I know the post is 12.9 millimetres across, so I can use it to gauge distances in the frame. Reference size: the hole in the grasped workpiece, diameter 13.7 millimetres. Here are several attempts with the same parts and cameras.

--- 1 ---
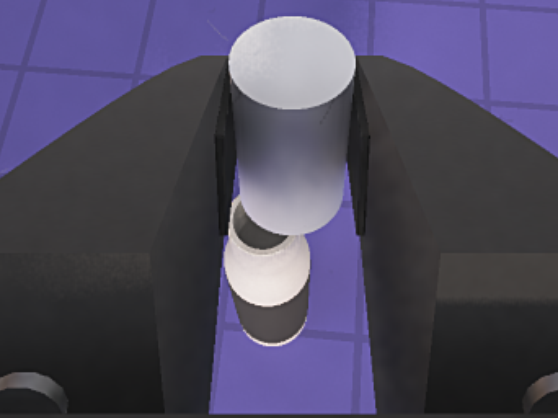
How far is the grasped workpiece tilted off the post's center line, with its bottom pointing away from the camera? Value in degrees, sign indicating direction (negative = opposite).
-12
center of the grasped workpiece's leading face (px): (291, 190)
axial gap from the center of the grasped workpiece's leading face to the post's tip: 11 mm

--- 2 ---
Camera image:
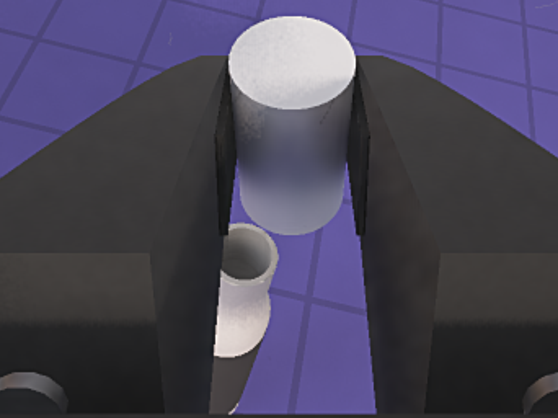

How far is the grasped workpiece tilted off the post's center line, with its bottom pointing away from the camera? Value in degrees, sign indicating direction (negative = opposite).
+3
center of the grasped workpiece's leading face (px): (291, 190)
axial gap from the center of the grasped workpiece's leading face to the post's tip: 21 mm

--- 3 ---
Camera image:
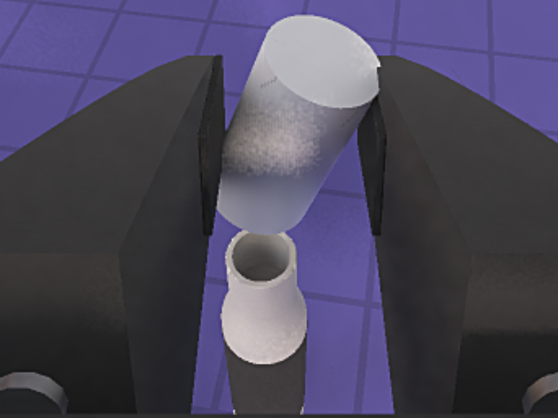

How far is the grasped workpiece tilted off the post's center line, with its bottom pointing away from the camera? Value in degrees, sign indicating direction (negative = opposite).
+1
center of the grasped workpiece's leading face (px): (258, 189)
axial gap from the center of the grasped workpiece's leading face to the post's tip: 20 mm

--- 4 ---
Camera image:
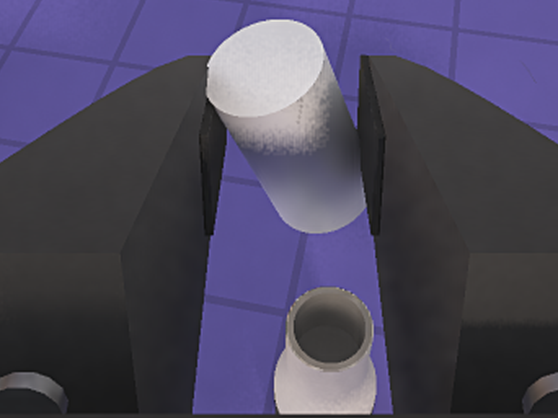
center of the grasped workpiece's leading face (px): (323, 187)
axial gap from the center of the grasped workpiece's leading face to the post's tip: 2 mm

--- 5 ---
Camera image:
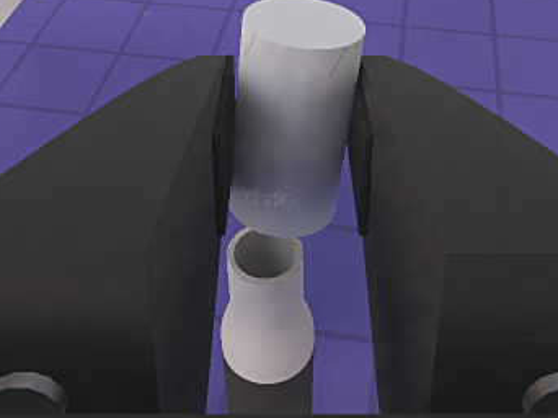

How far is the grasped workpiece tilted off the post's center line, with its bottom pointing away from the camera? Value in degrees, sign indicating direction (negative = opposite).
-10
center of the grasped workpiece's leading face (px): (281, 203)
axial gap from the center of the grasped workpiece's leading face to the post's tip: 13 mm

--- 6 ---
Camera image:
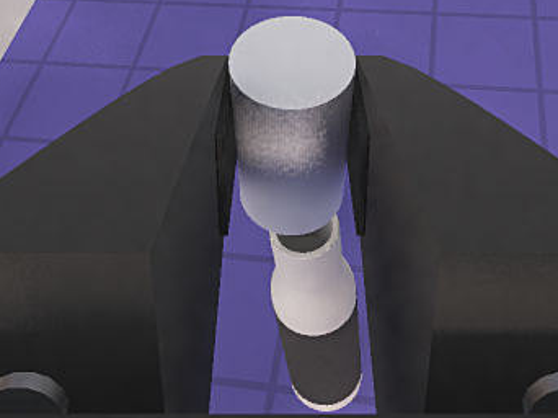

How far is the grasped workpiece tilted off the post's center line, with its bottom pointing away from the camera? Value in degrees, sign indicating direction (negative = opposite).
+2
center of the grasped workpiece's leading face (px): (291, 190)
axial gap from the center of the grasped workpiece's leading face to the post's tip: 17 mm

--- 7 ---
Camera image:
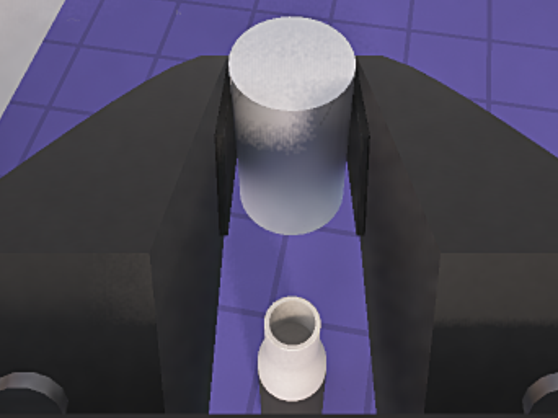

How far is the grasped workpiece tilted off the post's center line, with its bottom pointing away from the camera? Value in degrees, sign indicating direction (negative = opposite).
0
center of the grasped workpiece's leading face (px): (291, 190)
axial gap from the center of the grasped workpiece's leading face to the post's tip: 62 mm

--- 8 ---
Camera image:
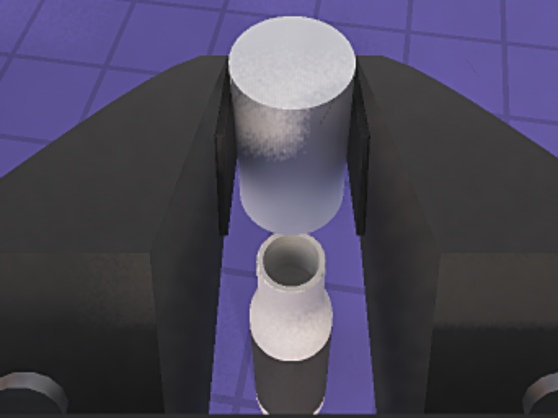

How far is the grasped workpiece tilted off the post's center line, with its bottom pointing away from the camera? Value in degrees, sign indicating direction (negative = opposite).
0
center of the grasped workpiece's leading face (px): (291, 190)
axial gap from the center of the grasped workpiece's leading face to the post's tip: 23 mm
